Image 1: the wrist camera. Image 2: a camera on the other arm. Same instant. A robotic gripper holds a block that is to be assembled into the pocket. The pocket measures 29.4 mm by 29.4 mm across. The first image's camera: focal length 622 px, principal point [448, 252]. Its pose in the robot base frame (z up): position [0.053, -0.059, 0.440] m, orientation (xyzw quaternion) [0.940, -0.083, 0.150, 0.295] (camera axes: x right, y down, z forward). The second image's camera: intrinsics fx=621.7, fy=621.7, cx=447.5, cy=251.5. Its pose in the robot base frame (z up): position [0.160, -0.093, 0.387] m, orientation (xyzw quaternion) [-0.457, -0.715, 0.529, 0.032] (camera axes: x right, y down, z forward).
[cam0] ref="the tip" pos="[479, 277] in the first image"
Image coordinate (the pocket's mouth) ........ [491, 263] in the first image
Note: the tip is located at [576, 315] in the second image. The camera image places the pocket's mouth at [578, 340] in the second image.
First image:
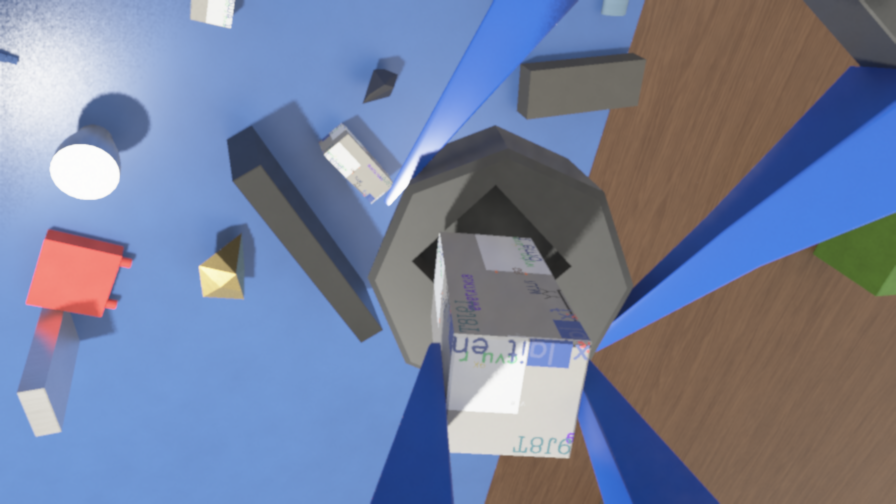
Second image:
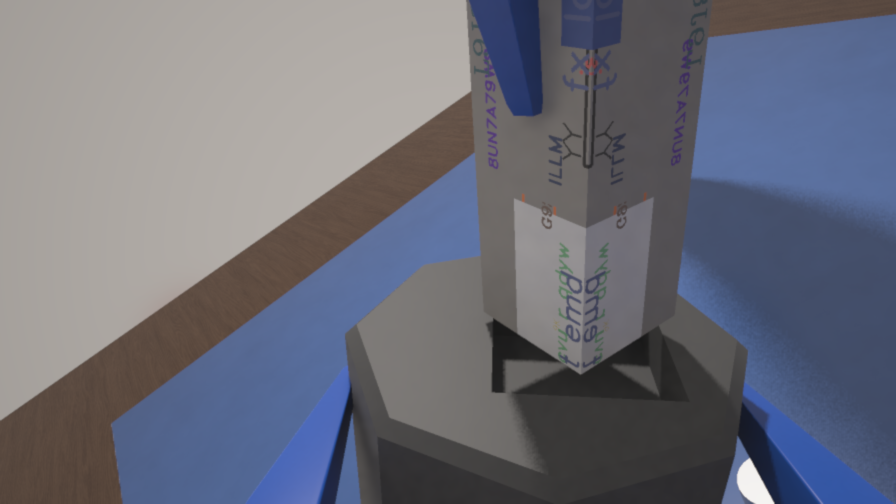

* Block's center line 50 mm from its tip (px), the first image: [508, 379]
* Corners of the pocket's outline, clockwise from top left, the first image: [411, 261], [495, 184], [571, 266], [487, 337]
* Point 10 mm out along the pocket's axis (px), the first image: [493, 276]
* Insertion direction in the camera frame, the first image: [0.01, -0.30, 0.95]
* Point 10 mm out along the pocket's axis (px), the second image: [584, 289]
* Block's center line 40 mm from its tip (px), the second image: [583, 86]
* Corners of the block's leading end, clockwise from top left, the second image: [487, 313], [573, 269], [670, 317], [580, 374]
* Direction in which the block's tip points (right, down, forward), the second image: [0.07, 0.88, 0.48]
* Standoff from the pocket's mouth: 2.3 mm
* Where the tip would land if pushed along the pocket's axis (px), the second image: [575, 326]
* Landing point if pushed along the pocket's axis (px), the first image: [479, 274]
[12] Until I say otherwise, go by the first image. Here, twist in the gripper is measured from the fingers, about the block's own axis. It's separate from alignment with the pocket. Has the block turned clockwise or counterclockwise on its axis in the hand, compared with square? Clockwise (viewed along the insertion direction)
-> Clockwise
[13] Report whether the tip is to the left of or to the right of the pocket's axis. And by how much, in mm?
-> Left, 3.4 mm
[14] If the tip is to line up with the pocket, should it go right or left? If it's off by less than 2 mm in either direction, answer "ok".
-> Right
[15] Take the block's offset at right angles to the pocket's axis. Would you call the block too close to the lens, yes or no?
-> No
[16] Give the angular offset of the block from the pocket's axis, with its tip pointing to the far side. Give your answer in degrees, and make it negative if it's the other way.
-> -2.3
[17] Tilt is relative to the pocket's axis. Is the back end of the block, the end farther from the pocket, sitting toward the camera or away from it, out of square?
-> Away from it
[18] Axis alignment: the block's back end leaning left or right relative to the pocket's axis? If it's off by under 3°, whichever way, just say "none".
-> Right
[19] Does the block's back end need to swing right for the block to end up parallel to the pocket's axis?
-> No
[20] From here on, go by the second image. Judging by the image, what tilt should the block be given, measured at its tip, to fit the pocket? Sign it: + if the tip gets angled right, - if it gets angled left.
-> -3.6°
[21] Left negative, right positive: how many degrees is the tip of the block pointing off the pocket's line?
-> 3.6°
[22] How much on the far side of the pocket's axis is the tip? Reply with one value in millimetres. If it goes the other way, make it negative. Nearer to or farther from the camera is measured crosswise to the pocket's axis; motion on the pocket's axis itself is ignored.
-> 4.2
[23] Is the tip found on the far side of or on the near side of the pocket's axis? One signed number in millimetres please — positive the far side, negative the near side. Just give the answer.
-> 4.2
